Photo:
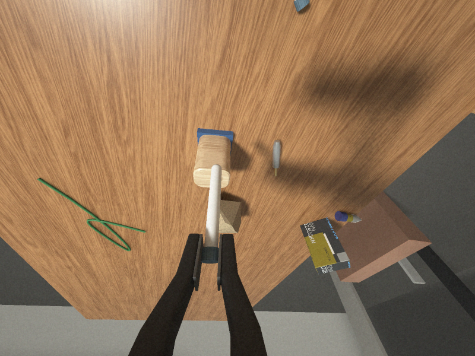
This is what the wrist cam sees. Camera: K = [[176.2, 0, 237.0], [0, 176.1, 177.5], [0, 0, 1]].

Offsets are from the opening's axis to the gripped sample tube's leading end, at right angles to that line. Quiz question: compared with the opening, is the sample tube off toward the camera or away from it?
Toward it

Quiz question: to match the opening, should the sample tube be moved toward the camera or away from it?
Away from it

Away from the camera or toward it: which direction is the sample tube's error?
Toward the camera.

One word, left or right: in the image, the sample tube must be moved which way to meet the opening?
right

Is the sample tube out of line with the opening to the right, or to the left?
left

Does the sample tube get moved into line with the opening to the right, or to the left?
right
